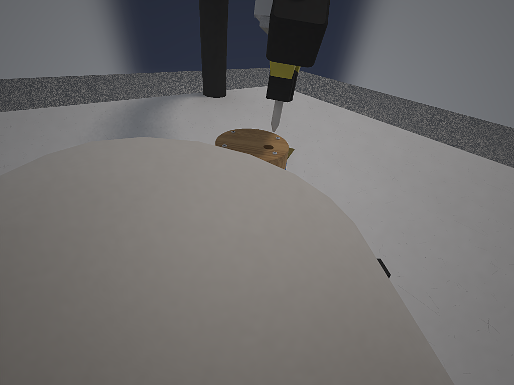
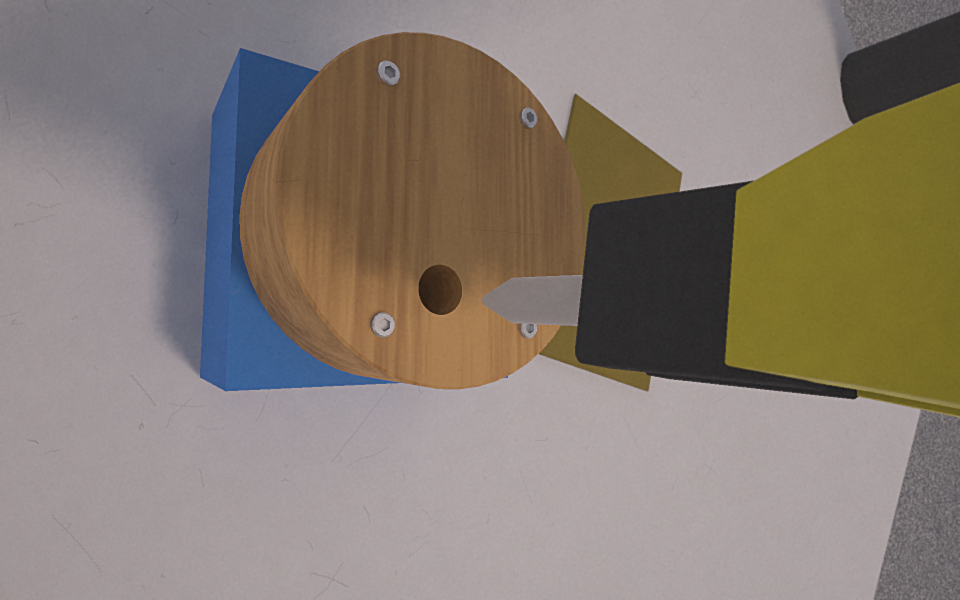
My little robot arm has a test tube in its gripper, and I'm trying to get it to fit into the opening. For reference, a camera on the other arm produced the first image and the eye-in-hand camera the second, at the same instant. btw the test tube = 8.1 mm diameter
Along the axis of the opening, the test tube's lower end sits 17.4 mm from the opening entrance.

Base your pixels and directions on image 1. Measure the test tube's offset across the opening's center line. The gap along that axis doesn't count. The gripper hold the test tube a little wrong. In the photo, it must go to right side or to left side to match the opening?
Left side

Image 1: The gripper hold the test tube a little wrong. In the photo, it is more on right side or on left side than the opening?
Right side

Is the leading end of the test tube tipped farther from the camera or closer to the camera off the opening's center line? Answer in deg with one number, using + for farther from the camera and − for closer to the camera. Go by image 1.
-11

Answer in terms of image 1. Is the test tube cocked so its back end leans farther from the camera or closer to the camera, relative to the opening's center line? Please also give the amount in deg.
Farther, 11°

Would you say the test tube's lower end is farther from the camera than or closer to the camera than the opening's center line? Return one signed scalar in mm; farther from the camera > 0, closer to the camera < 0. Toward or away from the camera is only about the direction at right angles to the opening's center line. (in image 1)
-0.5

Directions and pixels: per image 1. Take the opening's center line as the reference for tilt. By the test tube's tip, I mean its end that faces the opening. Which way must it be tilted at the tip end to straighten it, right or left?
right

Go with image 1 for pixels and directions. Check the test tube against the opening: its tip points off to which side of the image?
Left
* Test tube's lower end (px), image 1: (273, 131)
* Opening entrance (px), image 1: (268, 147)
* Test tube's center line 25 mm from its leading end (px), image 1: (278, 105)
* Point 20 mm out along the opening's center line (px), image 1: (270, 128)
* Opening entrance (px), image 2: (440, 289)
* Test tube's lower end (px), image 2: (485, 300)
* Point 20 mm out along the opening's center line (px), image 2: (495, 282)
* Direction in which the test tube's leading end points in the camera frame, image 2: [-0.72, 0.00, 0.70]
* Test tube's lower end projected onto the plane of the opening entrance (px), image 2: (439, 304)
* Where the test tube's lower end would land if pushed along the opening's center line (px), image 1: (271, 147)
